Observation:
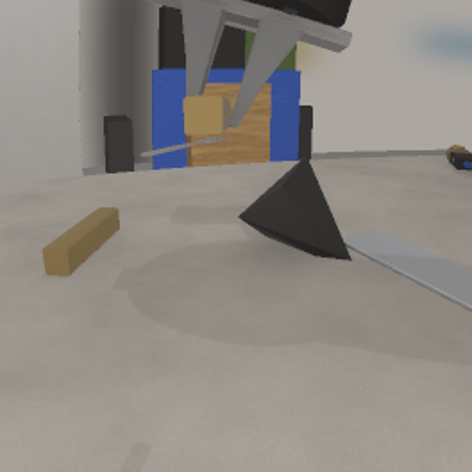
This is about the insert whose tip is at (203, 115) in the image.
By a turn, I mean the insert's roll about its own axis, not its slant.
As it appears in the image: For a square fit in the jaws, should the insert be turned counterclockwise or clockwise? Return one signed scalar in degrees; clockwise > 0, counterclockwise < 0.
16
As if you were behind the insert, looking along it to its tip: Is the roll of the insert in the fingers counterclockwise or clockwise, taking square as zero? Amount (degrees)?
clockwise, 16°
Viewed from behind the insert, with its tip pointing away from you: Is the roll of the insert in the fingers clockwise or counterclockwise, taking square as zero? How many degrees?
clockwise, 16°
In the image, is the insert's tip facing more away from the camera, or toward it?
toward
